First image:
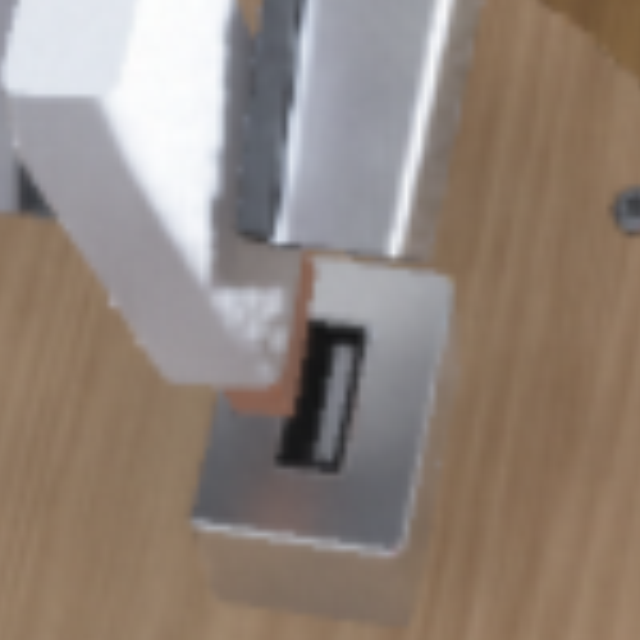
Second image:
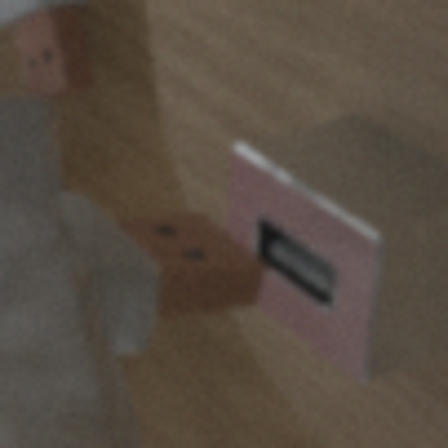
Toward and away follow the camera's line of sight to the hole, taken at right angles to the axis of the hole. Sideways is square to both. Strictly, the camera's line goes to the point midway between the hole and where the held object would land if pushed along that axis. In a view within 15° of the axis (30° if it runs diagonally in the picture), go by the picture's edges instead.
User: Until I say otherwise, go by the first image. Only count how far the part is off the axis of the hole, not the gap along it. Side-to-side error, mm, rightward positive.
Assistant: -2.7 mm
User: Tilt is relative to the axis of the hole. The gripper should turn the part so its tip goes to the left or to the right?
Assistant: So the tip goes to the left.
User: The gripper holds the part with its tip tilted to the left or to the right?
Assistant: The tip is tilted to the right.
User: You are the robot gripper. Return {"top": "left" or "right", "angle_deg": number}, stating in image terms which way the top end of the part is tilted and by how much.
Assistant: {"top": "left", "angle_deg": 8}
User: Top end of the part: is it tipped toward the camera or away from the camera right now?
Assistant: toward
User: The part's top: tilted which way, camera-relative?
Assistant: Toward the camera.
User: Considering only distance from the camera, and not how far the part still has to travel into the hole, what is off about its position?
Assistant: It is too far from the camera
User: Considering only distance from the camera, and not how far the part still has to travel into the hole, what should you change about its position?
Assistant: Move it closer to the camera
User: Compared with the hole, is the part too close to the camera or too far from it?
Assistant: Too far
